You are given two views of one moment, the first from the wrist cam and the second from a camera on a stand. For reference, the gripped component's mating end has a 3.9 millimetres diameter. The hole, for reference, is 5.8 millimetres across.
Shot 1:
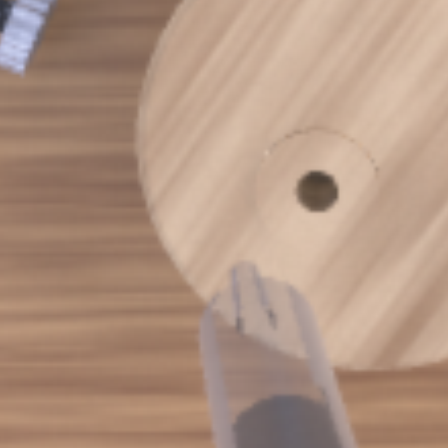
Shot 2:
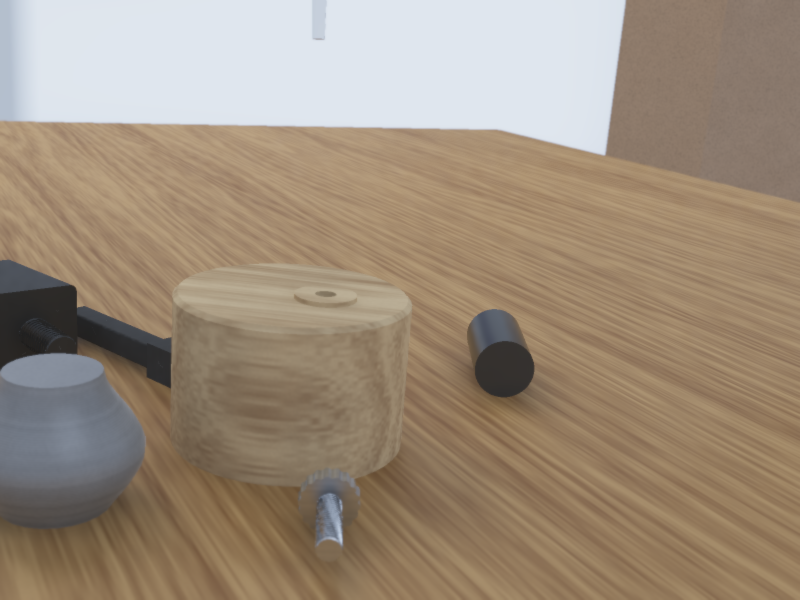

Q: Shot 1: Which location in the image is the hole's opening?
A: [317, 191]
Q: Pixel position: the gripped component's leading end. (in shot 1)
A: [244, 274]
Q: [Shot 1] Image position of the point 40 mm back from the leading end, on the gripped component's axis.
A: [277, 413]
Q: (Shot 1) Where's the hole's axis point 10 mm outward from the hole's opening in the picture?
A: [314, 210]
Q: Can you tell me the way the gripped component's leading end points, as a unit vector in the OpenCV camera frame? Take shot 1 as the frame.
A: [-0.26, -0.34, 0.90]
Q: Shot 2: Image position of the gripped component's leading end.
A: [318, 39]
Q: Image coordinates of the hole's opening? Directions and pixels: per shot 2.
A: [325, 293]
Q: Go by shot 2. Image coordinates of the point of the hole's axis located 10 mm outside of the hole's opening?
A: [327, 257]
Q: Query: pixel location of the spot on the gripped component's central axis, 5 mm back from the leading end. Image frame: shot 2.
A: [318, 17]
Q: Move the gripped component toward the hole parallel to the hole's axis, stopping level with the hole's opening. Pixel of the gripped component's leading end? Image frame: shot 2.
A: [304, 301]
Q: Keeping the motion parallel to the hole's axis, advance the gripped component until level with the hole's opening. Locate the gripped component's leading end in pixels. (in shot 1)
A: [280, 132]
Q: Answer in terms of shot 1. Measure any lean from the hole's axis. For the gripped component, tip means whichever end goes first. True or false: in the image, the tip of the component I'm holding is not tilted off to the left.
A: False
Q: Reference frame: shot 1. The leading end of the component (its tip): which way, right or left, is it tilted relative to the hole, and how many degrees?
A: Left, 8°
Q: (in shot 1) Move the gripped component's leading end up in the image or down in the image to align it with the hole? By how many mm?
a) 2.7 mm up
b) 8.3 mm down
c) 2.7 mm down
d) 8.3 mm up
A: b
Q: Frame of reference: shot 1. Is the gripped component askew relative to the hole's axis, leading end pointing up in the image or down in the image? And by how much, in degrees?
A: up, 2°
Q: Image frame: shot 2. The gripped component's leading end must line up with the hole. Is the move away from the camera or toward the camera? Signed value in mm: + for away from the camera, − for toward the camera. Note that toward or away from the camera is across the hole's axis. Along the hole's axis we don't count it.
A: 7.8
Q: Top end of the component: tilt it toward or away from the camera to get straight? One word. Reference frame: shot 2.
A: toward
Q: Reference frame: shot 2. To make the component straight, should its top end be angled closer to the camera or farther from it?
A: It should be angled closer to the camera.
